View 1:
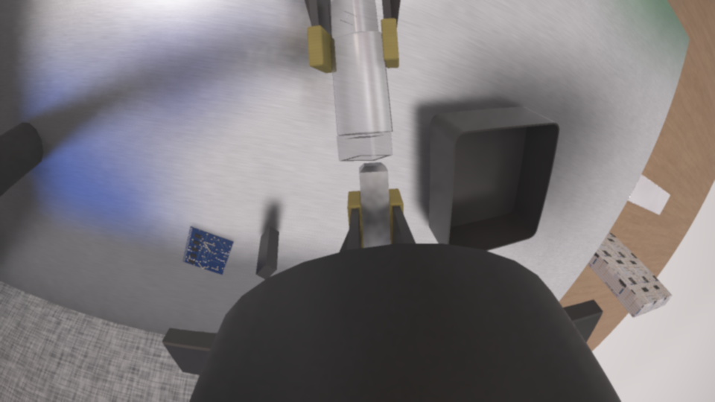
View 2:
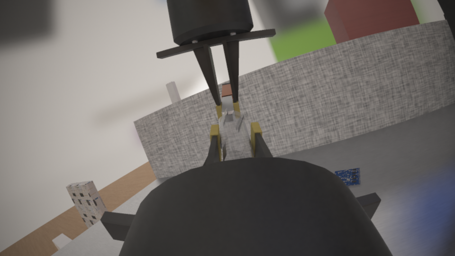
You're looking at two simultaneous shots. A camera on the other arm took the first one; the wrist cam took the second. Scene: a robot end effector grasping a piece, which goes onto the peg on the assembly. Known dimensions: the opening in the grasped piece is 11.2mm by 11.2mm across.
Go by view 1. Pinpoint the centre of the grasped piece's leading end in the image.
[366, 157]

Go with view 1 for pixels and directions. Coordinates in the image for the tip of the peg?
[372, 164]

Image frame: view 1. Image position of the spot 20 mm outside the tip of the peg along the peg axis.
[369, 112]

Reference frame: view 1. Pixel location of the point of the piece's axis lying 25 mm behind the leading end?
[360, 92]

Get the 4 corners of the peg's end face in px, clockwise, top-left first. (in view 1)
[363, 163], [380, 162], [382, 165], [364, 166]

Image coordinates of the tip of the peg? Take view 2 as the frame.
[229, 118]

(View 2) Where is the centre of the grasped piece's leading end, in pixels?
[231, 118]

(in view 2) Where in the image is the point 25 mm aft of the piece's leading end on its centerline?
[234, 132]

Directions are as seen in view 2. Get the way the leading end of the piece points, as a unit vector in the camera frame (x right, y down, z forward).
[-0.05, -0.43, 0.90]

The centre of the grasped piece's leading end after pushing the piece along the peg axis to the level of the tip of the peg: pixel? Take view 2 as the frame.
[231, 117]

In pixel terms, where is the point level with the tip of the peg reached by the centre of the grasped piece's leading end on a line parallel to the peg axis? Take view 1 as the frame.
[366, 164]

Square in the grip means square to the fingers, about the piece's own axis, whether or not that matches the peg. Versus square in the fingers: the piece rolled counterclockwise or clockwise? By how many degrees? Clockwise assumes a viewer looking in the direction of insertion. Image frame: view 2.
23.4 deg clockwise

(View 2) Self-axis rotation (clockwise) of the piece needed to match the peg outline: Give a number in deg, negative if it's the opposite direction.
-30.8

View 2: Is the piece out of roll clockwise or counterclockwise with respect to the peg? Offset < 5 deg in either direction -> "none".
Clockwise

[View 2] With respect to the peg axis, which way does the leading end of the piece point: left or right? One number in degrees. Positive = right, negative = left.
-1.7

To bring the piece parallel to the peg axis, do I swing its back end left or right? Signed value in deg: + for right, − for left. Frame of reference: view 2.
-1.7

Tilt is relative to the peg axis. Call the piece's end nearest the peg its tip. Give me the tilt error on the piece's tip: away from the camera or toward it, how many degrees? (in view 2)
Toward the camera, 1.8°

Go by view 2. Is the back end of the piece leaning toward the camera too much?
No

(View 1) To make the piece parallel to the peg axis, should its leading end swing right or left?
Left

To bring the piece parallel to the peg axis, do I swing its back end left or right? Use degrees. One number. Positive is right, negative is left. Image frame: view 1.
1.5
